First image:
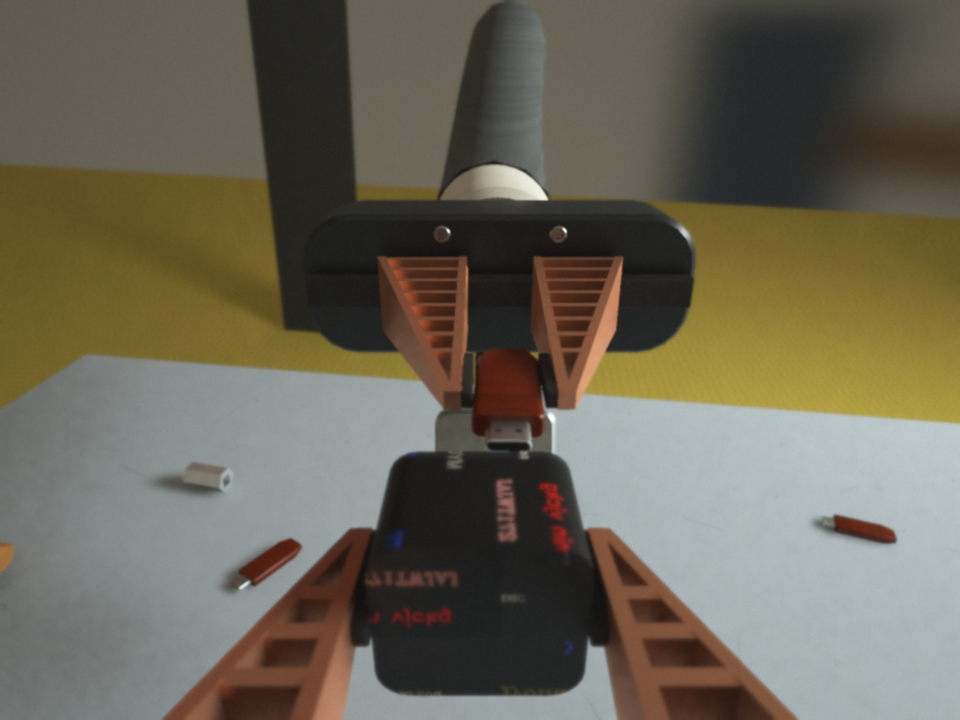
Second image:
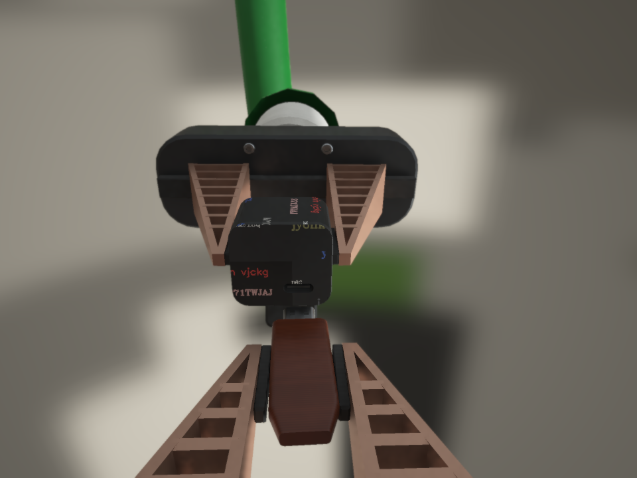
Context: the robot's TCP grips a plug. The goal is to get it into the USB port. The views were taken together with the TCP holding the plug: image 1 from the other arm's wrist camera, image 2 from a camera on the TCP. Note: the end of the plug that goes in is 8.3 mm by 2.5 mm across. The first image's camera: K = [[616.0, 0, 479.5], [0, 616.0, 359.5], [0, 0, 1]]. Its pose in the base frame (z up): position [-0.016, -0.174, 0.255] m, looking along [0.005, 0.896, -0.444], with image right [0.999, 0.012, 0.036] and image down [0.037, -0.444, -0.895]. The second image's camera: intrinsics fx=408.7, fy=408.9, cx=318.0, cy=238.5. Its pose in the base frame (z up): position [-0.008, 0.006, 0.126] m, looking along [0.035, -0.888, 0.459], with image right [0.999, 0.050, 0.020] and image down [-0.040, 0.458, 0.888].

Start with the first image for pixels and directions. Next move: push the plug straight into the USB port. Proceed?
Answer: Yes. It's lined up and straight, so push it straight in.
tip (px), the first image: (508, 446)
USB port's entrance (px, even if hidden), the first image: (509, 483)
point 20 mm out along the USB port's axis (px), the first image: (505, 421)
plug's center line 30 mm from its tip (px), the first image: (507, 373)
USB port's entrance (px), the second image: (298, 288)
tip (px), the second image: (299, 310)
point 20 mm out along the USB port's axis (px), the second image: (297, 331)
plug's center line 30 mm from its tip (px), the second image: (303, 396)
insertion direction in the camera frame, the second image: [-0.04, -0.42, 0.90]
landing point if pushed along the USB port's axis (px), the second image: (299, 288)
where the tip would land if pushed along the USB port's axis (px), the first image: (511, 482)

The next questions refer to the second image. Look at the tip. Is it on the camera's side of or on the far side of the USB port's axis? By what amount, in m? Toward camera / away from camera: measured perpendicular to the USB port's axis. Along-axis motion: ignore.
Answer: far side, 0.0002 m
